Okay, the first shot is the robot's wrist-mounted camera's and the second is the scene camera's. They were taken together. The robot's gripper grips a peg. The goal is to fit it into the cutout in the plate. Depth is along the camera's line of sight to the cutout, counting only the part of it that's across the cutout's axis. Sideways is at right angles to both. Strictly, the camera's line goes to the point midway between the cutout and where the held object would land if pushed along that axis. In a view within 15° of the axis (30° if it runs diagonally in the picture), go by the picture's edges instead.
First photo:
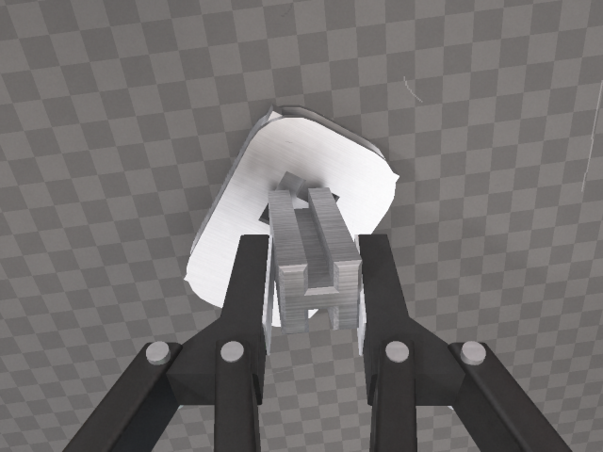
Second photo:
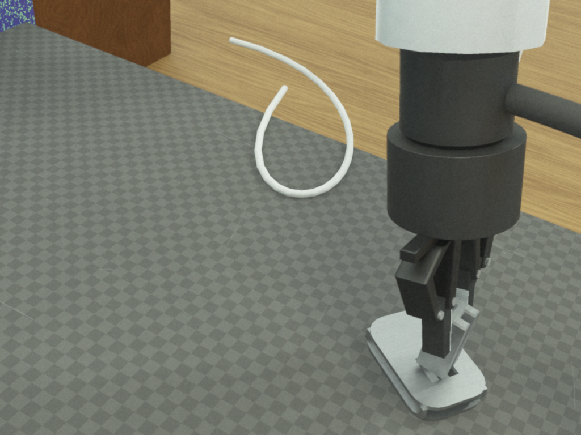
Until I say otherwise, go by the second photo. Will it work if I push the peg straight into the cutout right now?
No. Swing the peg's tail end 3° to the left and 4° further from the camera, pivoting on its tip. Roll it 30° clockwise, as seen from its tail end. Shift the peg 1 mm to the right. Then slide it straight in.

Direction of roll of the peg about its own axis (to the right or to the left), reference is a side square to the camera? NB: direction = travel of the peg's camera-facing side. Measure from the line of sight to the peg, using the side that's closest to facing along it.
left
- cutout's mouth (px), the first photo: x=298, y=208
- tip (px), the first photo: x=298, y=215
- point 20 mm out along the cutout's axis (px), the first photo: x=303, y=241
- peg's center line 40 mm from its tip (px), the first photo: x=317, y=283
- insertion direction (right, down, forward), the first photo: [-0.07, -0.49, 0.87]
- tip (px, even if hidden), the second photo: x=436, y=362
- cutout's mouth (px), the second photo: x=436, y=366
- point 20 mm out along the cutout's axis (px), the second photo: x=444, y=343
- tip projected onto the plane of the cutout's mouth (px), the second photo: x=435, y=365
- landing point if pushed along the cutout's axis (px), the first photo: x=298, y=211

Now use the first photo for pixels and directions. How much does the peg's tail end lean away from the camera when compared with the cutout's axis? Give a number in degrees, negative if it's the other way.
-4

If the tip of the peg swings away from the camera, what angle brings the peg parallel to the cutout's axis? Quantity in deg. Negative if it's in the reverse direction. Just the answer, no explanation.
-4
